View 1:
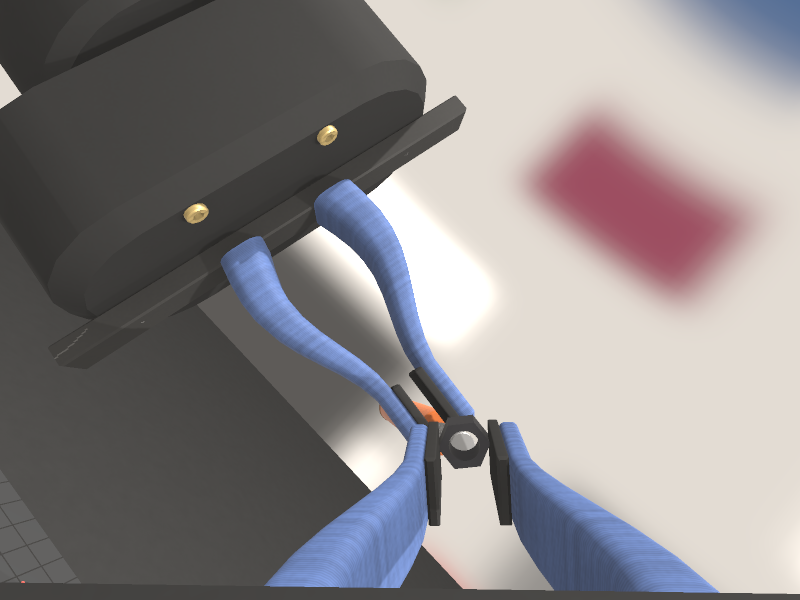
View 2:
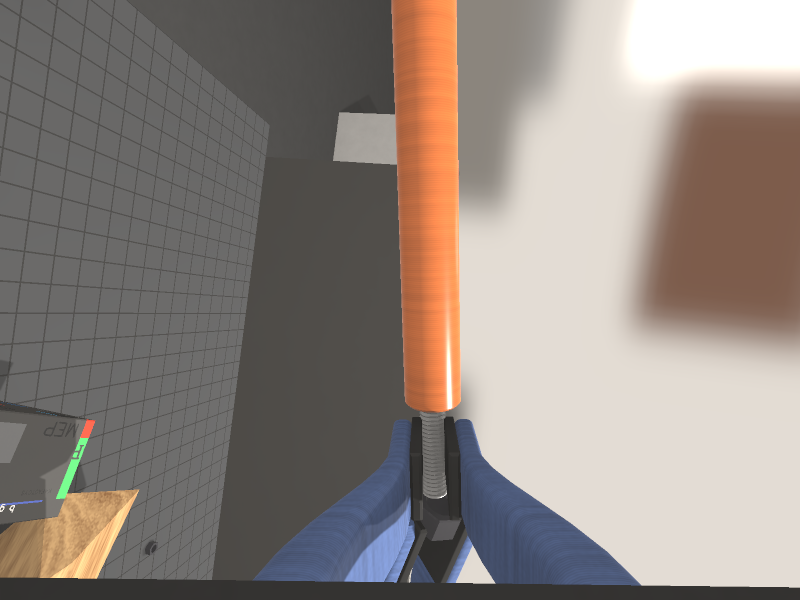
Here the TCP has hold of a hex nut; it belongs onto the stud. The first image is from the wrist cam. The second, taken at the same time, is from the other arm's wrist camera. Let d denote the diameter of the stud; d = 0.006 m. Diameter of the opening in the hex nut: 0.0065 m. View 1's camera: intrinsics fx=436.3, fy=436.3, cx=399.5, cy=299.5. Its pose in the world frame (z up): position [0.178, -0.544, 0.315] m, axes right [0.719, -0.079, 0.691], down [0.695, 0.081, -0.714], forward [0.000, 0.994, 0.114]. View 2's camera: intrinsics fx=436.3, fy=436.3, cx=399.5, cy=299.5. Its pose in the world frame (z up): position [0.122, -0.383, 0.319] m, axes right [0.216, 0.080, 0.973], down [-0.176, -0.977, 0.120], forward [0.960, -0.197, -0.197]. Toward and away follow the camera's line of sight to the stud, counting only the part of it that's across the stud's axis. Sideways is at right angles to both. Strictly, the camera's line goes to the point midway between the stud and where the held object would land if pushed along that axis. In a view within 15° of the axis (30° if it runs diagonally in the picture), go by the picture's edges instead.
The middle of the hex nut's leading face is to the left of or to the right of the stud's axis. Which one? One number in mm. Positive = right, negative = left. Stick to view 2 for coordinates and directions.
1.1
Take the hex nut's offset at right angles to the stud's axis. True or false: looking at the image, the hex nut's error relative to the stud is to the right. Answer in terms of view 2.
True
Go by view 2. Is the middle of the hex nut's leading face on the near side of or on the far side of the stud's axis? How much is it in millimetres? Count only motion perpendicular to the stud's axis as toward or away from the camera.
near side, 2.0 mm
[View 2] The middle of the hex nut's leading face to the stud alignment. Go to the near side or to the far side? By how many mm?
far side, 2.0 mm
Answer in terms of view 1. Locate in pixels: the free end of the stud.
(462, 445)
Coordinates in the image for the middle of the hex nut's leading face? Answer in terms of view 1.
(463, 436)
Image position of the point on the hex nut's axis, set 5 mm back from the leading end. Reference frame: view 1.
(464, 445)
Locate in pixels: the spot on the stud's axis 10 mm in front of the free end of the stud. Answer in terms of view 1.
(477, 453)
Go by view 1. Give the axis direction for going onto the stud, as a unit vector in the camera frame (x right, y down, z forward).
[-0.16, 0.16, 0.97]
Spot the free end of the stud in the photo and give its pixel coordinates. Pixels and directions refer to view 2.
(434, 491)
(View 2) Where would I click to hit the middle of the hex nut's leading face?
(439, 504)
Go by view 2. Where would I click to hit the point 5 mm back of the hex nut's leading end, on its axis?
(432, 522)
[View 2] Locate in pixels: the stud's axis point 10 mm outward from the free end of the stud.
(435, 530)
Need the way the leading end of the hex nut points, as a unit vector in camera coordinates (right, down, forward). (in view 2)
[0.33, -0.92, -0.22]
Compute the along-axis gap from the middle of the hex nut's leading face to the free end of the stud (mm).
1.9 mm
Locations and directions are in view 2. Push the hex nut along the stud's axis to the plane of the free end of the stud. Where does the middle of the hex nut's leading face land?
(439, 496)
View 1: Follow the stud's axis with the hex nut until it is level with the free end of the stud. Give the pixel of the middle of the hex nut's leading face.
(460, 435)
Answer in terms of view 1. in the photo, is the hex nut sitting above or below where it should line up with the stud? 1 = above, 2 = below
1
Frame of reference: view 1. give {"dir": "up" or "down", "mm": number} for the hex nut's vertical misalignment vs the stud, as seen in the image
{"dir": "up", "mm": 1.9}
